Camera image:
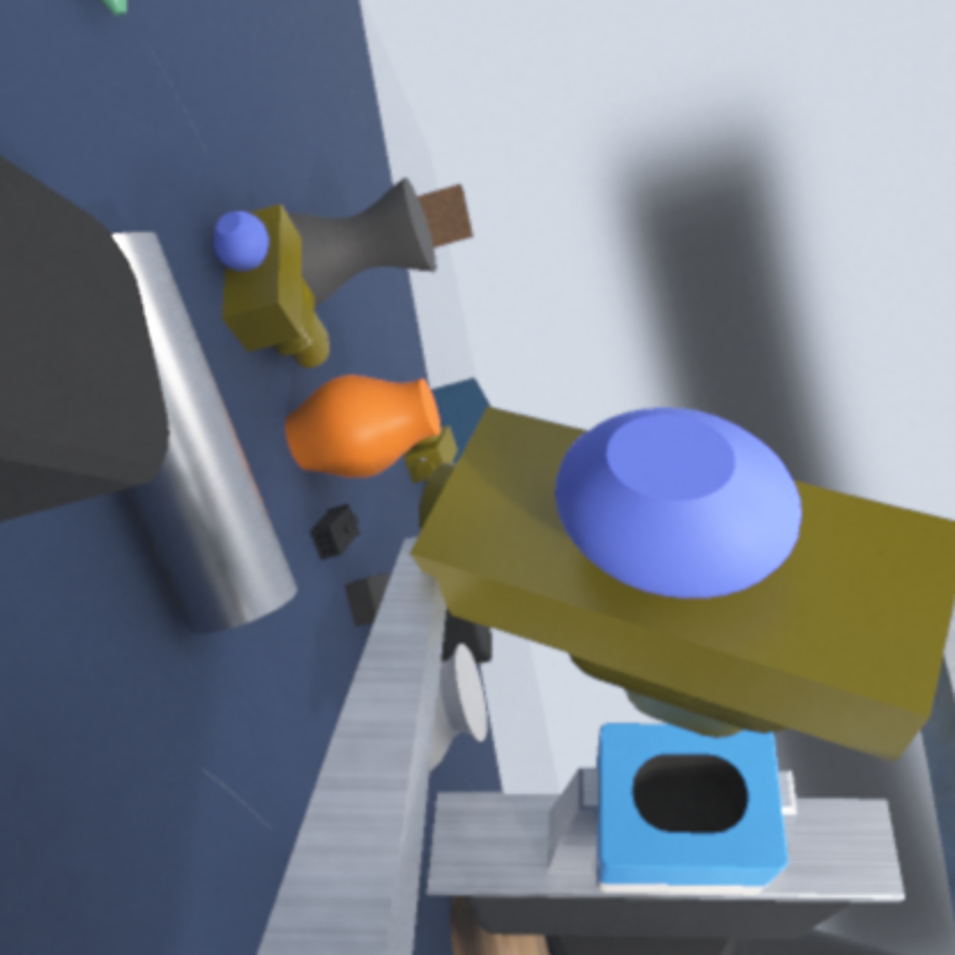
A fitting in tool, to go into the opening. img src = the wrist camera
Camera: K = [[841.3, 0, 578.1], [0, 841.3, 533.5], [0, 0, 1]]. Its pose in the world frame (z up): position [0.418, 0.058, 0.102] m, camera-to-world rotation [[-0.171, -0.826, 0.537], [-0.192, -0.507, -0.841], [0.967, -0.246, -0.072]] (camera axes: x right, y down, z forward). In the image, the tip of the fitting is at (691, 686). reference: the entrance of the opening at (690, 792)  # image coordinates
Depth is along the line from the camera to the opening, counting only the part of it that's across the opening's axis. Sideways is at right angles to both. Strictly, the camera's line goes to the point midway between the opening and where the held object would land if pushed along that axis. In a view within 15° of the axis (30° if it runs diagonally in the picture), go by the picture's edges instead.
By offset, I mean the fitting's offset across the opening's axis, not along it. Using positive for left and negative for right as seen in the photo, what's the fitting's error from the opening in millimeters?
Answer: +6.2 mm
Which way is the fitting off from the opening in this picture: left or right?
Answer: left
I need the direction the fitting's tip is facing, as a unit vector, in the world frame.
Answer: [0.05, -1.00, -0.04]
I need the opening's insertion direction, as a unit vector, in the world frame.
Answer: [0.00, -0.98, -0.21]
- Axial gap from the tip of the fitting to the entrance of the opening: 50.2 mm
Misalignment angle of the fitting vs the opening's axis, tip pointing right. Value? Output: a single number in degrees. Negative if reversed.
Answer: 6.8
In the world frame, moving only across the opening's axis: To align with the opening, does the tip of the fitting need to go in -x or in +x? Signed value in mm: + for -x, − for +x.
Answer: 2.5
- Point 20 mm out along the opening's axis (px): (704, 760)
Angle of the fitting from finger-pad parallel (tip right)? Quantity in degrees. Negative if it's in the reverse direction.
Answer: 9.3
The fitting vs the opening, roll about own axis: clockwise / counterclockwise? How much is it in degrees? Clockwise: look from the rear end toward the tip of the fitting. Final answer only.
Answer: 21.6° clockwise
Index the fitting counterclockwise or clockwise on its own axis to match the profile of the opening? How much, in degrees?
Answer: 21.6° counterclockwise
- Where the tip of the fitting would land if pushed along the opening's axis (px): (659, 785)
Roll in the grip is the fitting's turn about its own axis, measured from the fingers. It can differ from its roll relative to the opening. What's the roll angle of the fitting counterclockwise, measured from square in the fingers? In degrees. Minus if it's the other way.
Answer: -21.2
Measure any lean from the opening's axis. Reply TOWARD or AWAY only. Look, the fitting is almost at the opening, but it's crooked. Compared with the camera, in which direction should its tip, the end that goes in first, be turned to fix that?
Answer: TOWARD
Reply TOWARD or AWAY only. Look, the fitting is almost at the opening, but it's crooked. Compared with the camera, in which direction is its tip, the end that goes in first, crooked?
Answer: AWAY
